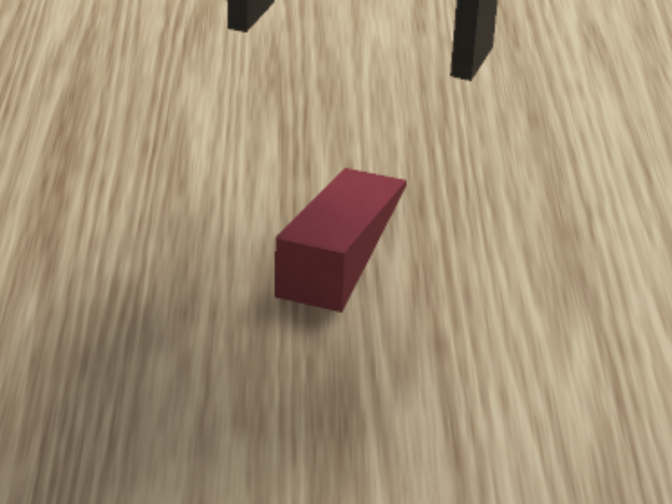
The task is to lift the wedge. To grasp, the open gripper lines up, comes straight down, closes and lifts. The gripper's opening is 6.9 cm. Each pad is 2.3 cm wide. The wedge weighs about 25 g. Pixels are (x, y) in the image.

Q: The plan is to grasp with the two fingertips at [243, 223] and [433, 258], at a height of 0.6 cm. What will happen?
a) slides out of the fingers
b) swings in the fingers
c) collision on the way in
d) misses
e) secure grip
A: e
